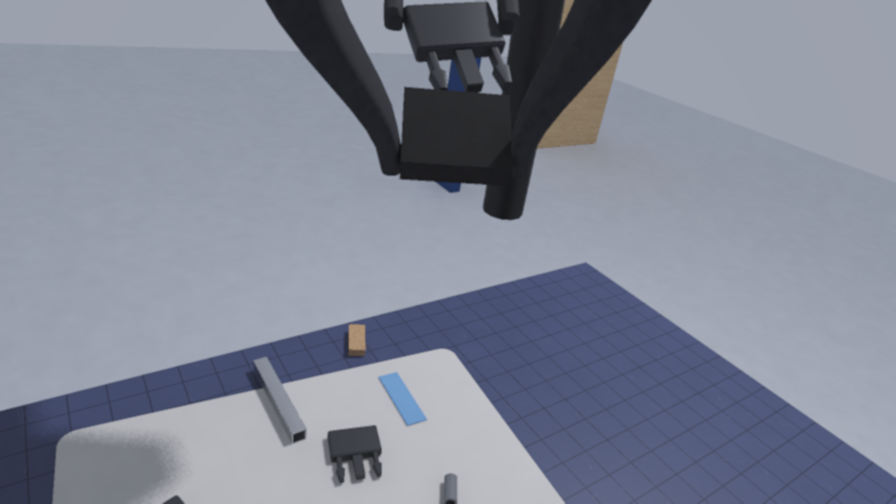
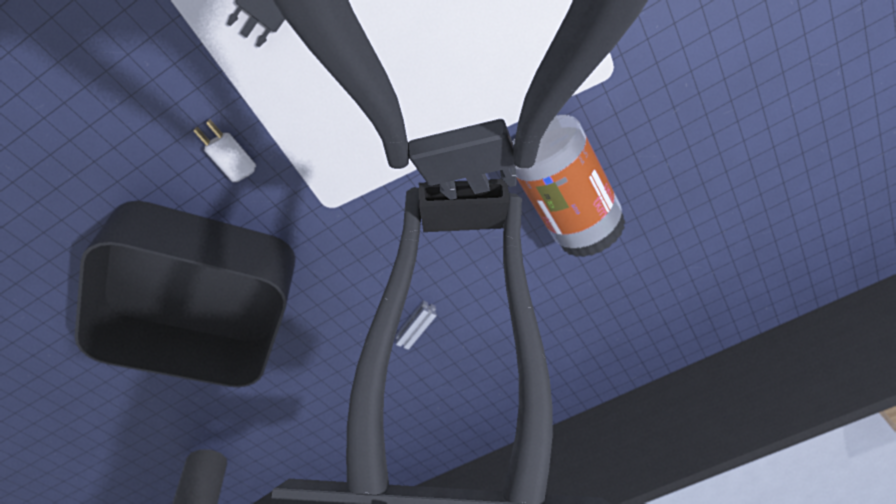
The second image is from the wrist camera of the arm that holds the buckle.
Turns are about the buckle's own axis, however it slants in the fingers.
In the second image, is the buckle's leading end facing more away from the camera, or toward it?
Away
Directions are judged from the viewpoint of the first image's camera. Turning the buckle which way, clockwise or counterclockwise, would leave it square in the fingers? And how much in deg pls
6° counterclockwise
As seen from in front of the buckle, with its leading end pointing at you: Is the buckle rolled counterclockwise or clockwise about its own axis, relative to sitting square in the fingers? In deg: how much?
6° clockwise
